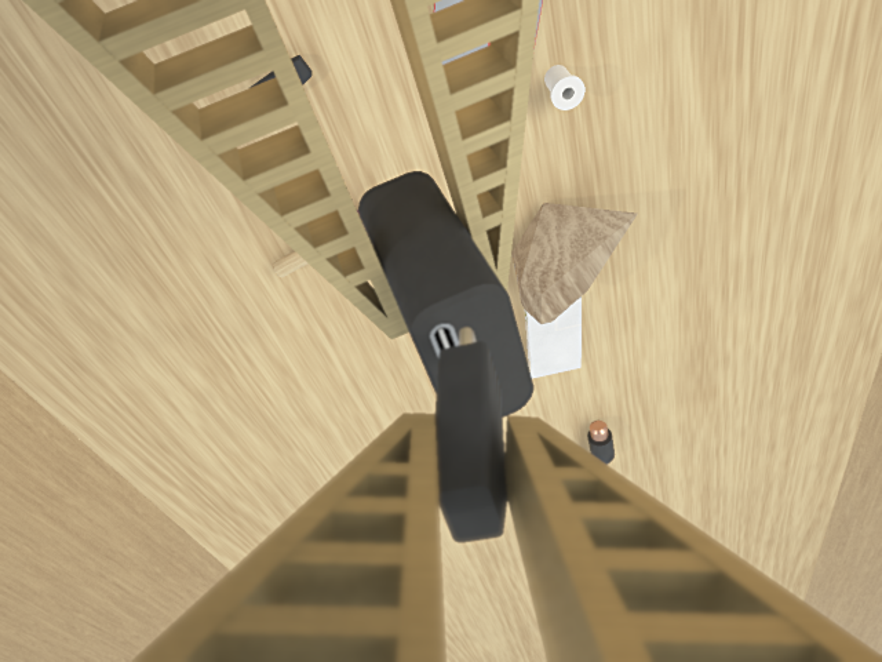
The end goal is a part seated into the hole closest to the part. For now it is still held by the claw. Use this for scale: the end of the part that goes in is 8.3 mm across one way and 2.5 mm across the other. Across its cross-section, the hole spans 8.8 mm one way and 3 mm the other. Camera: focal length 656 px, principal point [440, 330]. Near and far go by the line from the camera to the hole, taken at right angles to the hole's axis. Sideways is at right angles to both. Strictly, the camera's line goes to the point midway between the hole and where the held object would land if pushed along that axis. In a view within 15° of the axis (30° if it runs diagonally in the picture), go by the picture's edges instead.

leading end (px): [470, 346]
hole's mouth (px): [446, 344]
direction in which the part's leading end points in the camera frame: [0.04, -0.55, 0.84]
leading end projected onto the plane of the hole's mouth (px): [459, 325]
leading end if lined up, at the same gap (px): [457, 366]
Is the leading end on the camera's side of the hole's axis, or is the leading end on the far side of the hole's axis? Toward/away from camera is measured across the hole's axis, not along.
camera's side
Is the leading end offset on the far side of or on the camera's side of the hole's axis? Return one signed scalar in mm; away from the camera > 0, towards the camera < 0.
-3
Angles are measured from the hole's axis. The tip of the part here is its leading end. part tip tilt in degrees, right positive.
16
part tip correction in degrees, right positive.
-16
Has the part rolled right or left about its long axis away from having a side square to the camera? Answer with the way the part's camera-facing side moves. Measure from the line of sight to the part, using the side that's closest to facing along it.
left
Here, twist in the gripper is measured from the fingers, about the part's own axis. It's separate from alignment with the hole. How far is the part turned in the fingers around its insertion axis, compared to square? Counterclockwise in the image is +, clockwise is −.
18°
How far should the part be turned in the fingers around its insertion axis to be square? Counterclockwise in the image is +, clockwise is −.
-18°
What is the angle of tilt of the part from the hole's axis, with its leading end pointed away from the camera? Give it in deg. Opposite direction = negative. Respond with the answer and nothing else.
13
